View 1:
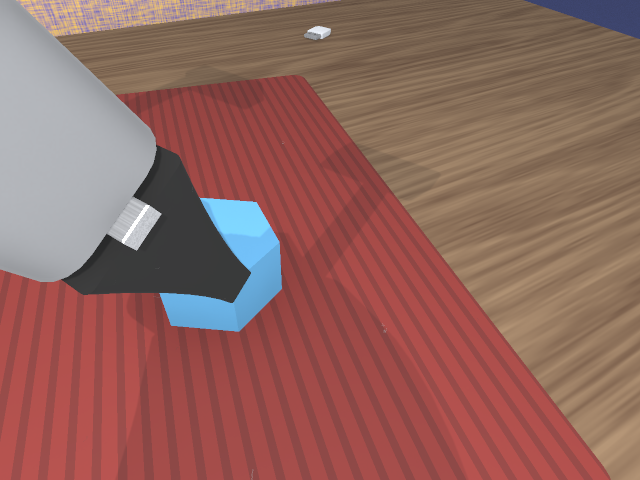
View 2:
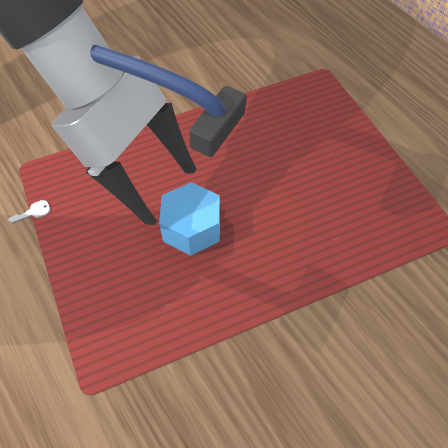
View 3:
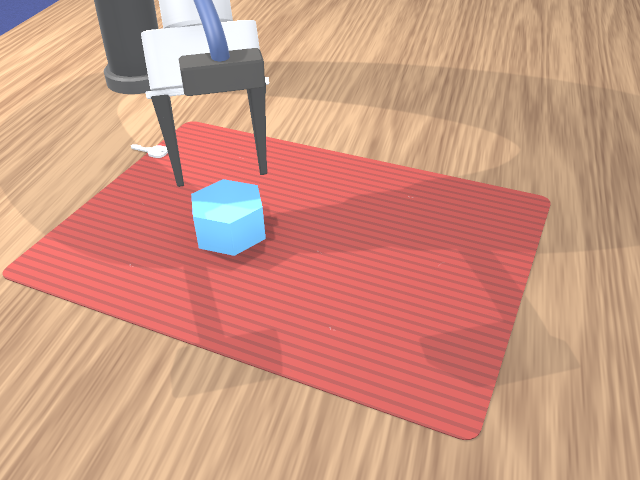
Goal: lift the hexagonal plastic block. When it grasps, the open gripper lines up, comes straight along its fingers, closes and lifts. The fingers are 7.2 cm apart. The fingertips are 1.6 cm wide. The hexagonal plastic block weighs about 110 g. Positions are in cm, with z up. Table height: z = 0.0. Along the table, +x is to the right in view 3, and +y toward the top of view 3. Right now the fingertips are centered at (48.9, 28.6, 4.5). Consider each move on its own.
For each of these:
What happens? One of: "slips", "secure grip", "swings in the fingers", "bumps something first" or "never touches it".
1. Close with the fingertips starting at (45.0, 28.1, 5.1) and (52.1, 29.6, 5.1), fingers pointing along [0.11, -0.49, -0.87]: never touches it
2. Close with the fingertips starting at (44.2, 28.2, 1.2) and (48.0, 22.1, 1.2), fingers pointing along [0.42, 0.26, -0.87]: slips
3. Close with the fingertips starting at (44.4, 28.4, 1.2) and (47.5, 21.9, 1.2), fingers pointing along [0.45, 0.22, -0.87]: slips
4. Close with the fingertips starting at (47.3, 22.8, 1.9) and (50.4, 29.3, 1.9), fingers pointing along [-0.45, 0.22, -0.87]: bumps something first
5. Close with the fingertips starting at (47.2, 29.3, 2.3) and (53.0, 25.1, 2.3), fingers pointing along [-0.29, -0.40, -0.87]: secure grip
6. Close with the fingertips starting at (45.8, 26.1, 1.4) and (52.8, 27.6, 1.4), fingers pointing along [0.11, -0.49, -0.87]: secure grip
